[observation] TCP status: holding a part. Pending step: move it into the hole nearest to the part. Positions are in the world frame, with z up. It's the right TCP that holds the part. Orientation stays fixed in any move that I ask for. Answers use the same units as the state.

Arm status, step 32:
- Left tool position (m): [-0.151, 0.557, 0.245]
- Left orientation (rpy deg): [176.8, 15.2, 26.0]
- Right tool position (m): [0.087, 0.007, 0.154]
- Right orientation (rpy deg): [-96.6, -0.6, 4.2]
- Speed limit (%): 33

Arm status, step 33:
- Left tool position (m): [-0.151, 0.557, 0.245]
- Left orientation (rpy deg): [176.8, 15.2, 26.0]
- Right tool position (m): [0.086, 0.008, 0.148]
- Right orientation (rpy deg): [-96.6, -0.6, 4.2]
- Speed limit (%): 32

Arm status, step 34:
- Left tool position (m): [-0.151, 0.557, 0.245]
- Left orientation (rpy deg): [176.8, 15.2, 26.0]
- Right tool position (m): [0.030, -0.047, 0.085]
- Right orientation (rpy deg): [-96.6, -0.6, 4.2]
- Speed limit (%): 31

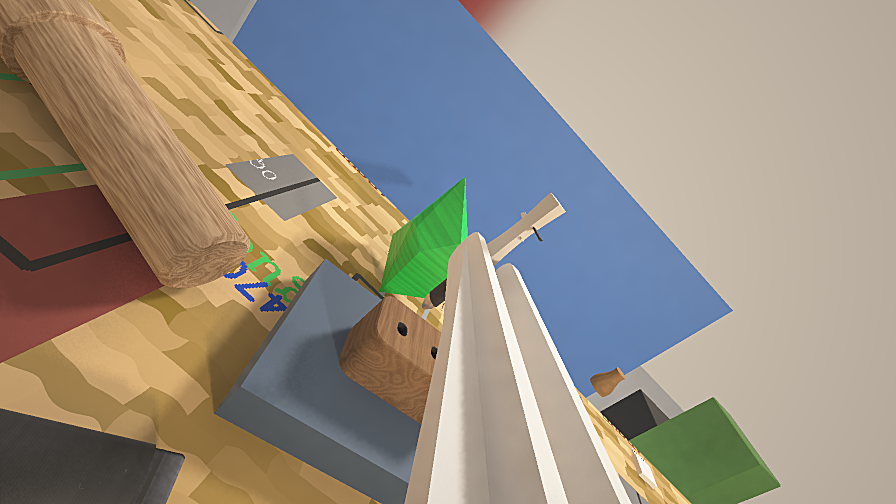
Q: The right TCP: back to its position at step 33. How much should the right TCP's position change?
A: [0.056, 0.055, 0.063]
